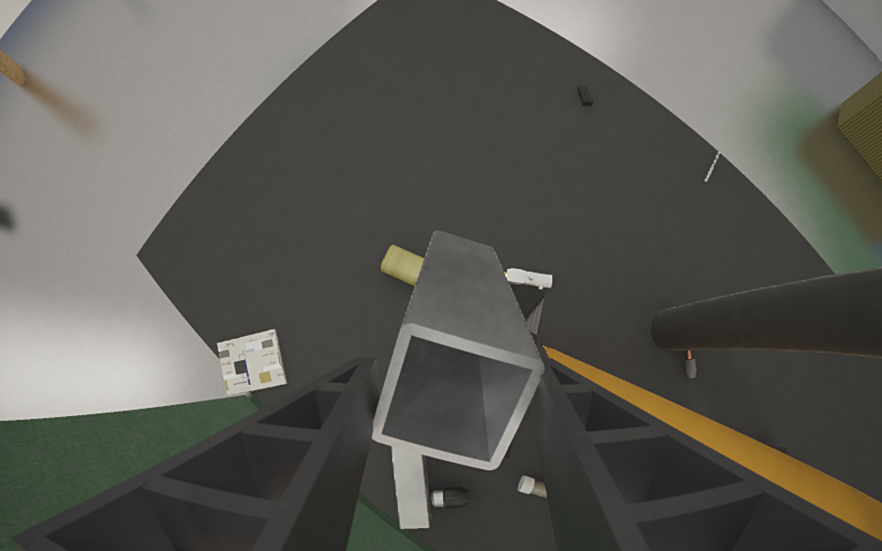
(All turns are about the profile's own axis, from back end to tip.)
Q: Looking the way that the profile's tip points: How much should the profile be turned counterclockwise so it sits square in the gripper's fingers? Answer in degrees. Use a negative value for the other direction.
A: 17

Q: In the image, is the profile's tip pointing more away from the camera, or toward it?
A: away

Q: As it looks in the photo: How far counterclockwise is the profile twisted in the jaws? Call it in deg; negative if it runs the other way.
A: -17

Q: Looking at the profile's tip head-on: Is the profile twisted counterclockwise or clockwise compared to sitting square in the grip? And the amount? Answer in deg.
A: 17° counterclockwise

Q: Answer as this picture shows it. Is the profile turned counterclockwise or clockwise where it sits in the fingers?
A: clockwise
